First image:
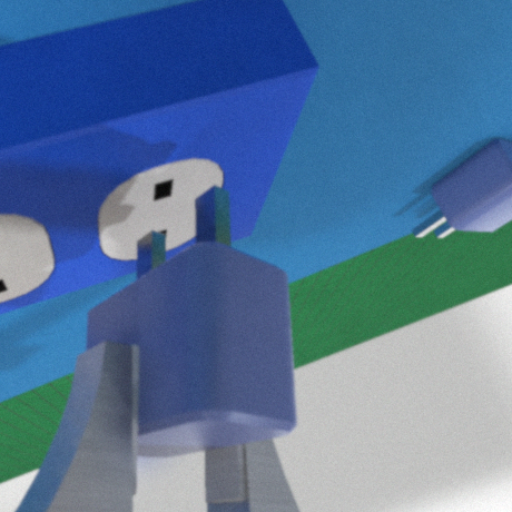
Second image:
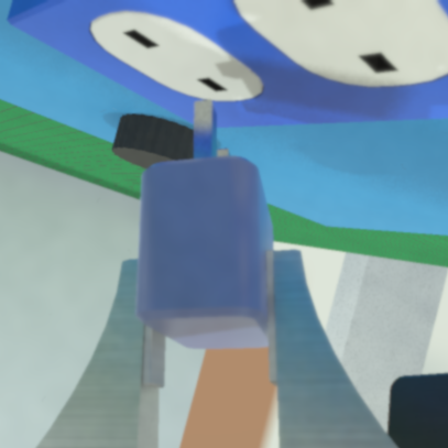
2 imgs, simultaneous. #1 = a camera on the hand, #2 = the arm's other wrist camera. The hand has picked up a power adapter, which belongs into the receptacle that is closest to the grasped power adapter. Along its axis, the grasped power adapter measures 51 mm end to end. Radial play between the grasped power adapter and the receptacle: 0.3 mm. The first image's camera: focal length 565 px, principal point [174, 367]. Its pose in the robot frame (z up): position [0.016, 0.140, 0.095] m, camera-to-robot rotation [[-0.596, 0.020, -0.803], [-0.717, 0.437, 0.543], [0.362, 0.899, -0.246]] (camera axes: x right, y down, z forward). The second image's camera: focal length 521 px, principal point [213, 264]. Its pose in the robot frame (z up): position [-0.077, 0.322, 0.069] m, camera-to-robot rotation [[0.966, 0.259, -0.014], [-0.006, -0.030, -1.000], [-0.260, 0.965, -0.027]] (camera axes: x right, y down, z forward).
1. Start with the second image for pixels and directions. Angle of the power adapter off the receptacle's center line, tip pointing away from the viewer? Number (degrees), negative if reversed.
17
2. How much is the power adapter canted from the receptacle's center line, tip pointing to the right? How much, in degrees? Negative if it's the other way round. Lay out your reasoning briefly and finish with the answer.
Tip at [215, 132]
50 mm back along its center line: [215, 332]
If it were straight, that would be at [162, 326]
The difference has a component of 46.4 px to the right
At about 4.26 px/mm, that's 46.4 / 4.26 = 10.9 mm
Its back end leans asin(10.9 / 50) = 13° that way, so its tip points to the left
So: -13
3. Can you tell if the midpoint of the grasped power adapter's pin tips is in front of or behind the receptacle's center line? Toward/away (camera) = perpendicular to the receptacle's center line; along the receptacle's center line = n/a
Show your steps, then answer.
The second image: tip at [215, 132], receptacle at [179, 63]
The first image: tip at [179, 216], receptacle at [160, 215]
Let g be the gap along the axis, d the offset away from the second image's camera, and s the offset to the right in the second image
s ≈ 12.5 mm
In the second image it looks 12.6 mm out along the axis: 0.93 g + 0.36 d - 0.02 s = 12.6
In the first image it looks 3.9 mm across the axis (right is positive): 0.93 d - 0.37 s = 3.9
Solving: g = 10.3 mm, d = 9.2 mm
So: behind
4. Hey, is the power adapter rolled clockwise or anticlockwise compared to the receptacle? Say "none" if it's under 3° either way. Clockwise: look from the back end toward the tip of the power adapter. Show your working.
Across its tip, its midline runs from [207, 132] to [222, 131]
Matched to the receptacle, that would run from [209, 135] to [220, 129]
So it's rolled about 33° clockwise
So: clockwise
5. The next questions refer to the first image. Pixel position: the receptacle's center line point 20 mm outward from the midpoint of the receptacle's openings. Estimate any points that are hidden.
[189, 283]
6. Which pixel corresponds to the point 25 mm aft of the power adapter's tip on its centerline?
[179, 320]
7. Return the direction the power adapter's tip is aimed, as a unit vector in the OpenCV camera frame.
[0.00, -0.96, 0.29]
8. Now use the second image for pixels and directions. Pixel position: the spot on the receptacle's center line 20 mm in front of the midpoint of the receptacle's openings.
[156, 147]
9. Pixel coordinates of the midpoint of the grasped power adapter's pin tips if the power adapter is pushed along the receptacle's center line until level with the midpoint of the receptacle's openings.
[225, 92]
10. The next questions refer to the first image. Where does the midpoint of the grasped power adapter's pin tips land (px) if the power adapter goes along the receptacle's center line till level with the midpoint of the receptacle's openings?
[163, 178]
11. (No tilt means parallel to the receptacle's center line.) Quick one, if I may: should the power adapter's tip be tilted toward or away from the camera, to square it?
Toward
